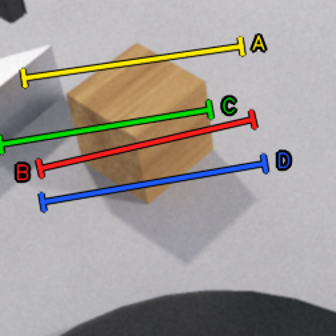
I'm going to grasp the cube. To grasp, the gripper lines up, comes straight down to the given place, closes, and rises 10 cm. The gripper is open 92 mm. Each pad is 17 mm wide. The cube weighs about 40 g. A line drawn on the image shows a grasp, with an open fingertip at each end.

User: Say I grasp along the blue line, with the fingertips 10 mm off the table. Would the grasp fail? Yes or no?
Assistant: Yes
